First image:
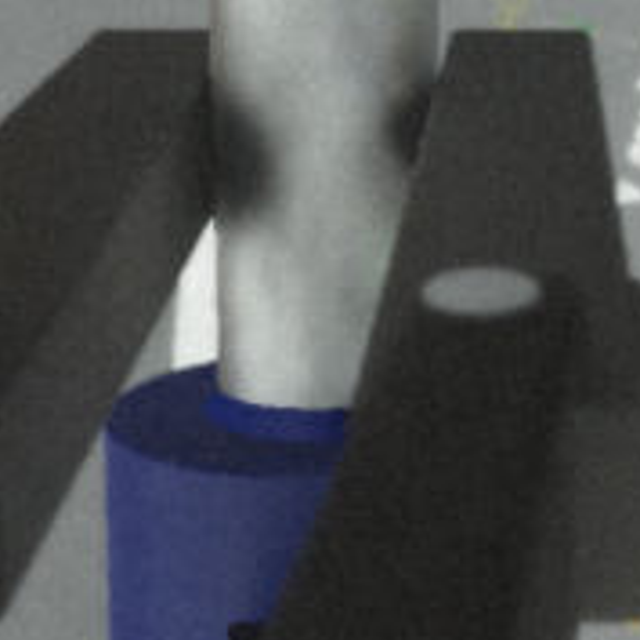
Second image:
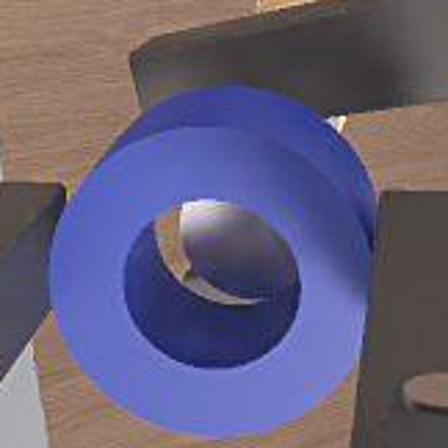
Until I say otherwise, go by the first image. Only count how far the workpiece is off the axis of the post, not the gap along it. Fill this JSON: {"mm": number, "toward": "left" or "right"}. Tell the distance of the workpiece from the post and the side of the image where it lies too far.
{"mm": 0.7, "toward": "left"}
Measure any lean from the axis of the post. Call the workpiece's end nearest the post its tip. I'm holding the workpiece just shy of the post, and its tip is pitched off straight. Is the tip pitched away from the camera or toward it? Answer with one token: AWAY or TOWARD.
TOWARD
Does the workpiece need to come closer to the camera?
Yes.
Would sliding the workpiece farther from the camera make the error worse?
Yes
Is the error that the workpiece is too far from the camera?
Yes
